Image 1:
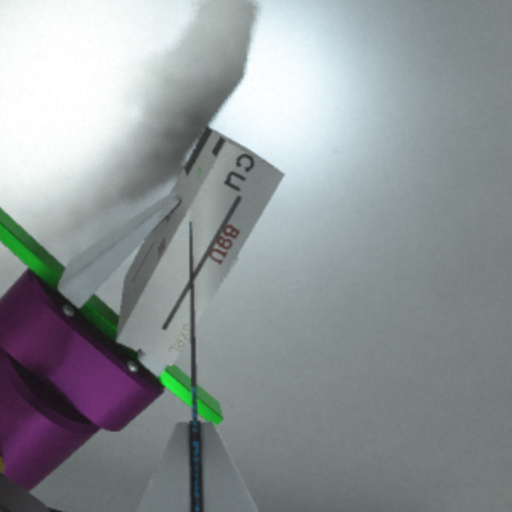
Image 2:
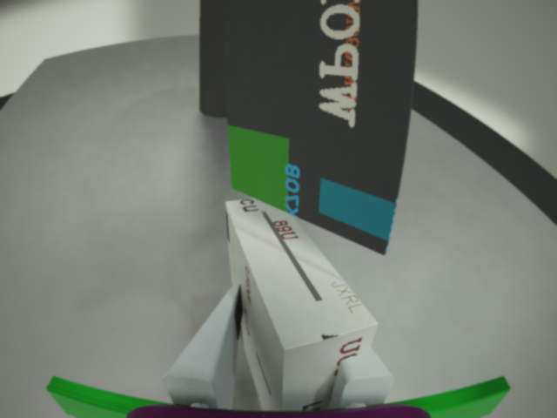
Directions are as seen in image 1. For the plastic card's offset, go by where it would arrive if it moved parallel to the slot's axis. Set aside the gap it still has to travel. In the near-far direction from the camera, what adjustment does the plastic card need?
Move it nearer the camera.

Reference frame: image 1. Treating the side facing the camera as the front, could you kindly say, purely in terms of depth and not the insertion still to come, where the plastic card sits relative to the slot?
Behind it

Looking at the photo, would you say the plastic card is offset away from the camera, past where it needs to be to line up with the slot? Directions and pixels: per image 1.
Yes

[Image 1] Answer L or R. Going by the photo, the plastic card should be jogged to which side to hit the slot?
R

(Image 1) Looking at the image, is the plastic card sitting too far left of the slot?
Yes

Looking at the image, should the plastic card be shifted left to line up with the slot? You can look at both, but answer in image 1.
No

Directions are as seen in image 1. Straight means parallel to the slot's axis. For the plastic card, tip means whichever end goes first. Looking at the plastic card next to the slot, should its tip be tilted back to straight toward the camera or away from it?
Its tip should be tilted back away from the camera.

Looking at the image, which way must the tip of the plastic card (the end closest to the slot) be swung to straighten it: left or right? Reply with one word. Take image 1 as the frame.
left

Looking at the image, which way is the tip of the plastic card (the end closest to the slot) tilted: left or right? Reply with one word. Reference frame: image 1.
right

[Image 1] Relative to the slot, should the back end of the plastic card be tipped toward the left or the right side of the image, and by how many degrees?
Toward the right side, 4 degrees

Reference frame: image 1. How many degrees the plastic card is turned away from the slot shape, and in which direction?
30° counterclockwise

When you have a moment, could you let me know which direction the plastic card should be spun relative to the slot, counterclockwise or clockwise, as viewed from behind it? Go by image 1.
Clockwise
